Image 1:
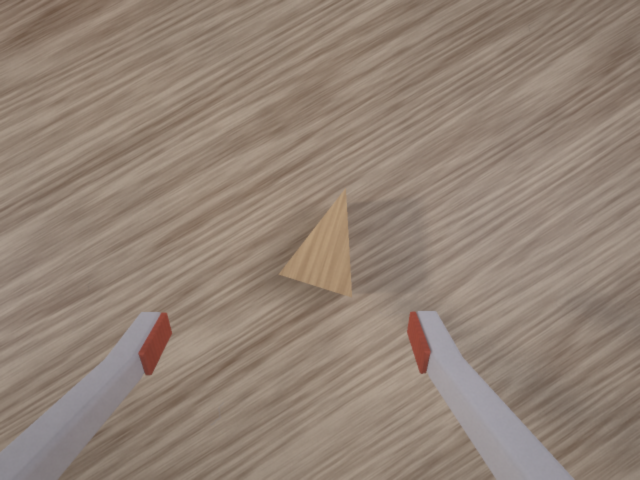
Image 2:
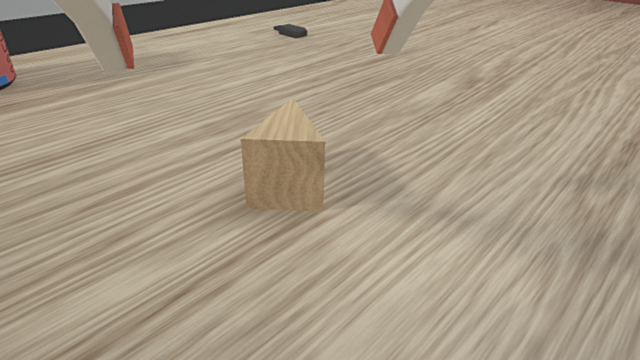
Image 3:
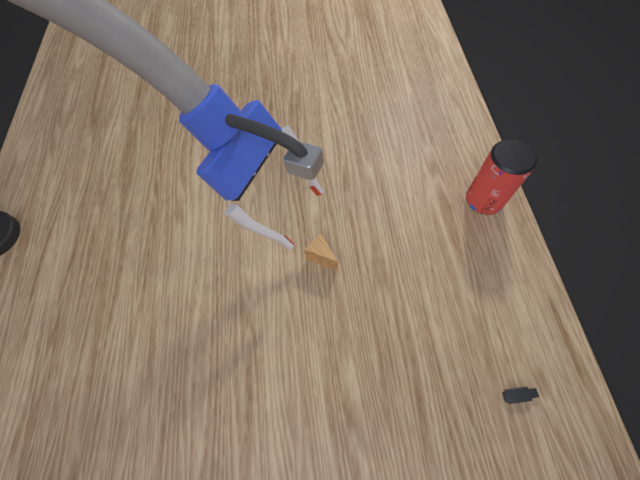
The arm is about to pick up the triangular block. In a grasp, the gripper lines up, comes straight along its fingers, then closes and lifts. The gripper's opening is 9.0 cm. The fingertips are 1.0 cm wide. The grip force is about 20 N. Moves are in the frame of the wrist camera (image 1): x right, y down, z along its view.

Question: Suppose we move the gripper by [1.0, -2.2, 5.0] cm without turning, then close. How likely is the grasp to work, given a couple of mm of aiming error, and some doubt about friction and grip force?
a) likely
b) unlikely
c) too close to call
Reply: c
